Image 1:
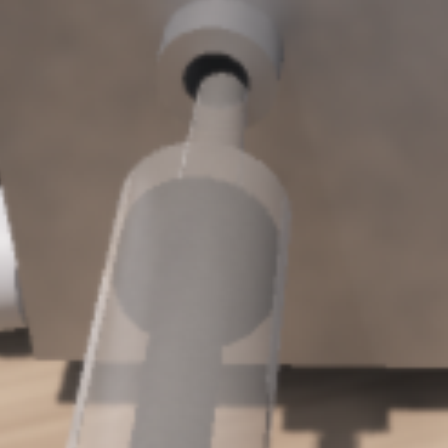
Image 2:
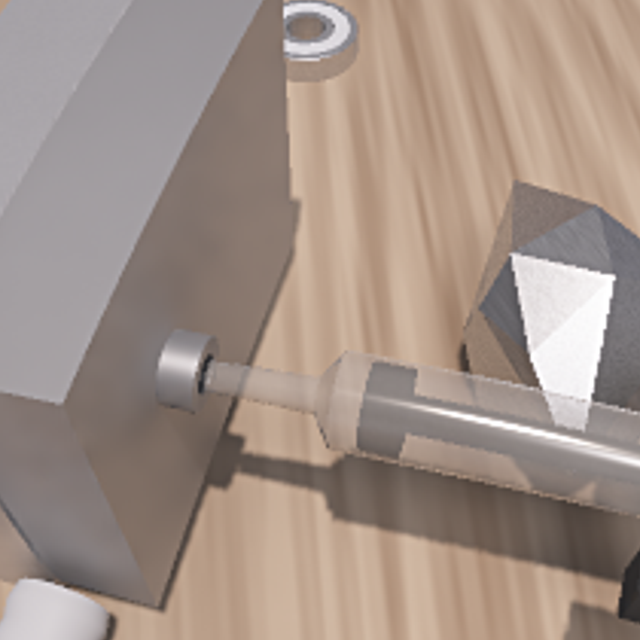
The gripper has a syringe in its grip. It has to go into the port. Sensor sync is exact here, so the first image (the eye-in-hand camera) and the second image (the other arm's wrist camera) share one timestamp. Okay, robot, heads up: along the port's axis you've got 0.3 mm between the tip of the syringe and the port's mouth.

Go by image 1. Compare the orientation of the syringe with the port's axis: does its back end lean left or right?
Right
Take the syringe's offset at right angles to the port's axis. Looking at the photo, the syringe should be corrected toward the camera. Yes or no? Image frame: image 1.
Yes
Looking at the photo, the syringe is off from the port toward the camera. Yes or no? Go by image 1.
No
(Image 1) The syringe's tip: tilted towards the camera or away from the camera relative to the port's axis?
Away
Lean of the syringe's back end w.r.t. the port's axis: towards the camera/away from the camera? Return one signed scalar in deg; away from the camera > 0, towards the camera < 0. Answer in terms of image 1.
-2
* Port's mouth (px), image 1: (216, 81)
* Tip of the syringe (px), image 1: (222, 94)
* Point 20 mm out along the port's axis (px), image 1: (188, 210)
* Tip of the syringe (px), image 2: (209, 376)
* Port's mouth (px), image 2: (205, 374)
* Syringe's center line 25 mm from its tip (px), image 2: (377, 407)
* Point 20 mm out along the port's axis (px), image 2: (339, 405)
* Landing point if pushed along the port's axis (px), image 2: (207, 376)
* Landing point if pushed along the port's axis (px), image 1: (223, 92)
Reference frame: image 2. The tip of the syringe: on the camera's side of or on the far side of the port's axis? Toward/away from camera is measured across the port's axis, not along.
Far side
